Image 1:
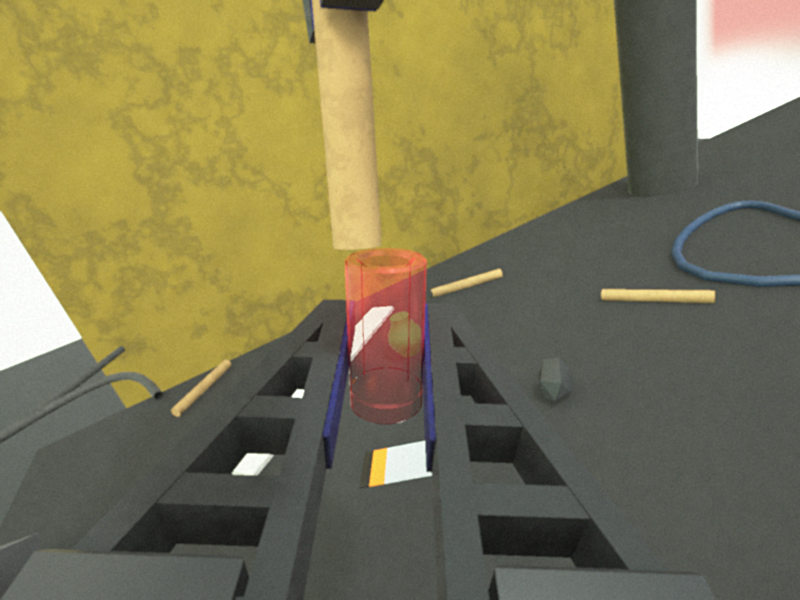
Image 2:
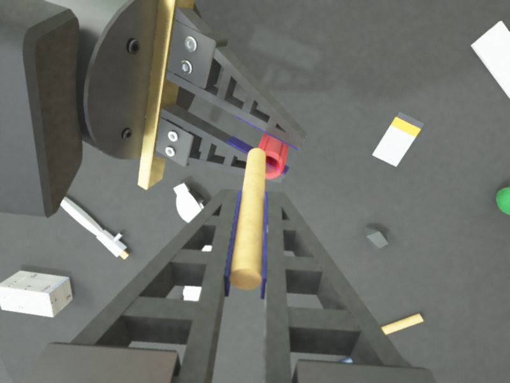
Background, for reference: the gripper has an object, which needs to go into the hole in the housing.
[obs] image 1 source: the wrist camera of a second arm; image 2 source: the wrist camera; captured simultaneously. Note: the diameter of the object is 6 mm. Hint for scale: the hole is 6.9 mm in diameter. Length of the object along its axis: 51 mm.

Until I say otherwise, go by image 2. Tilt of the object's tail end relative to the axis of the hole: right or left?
Right
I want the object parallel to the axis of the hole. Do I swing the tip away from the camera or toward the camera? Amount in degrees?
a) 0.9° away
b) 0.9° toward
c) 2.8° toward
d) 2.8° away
c
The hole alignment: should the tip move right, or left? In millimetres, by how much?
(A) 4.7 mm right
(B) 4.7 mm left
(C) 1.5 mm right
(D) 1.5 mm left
A
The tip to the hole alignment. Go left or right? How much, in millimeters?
4.7 mm right
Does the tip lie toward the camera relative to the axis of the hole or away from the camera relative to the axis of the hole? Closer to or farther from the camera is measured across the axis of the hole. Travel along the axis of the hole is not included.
Toward
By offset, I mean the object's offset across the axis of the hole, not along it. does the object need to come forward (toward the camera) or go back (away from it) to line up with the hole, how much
back, 3.6 mm
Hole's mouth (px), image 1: (385, 257)
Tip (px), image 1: (357, 246)
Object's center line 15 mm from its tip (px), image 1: (348, 117)
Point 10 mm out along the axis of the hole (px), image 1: (385, 183)
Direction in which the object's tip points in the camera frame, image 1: [0.05, 0.97, 0.24]
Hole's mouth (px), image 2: (268, 165)
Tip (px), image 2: (256, 156)
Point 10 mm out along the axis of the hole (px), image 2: (263, 180)
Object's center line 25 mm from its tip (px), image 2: (252, 199)
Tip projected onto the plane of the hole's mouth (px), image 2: (258, 152)
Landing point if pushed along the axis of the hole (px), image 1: (358, 268)
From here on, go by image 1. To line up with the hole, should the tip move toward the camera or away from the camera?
Away
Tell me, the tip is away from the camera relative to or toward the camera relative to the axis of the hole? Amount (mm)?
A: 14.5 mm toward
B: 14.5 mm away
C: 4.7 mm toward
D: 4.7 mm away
C
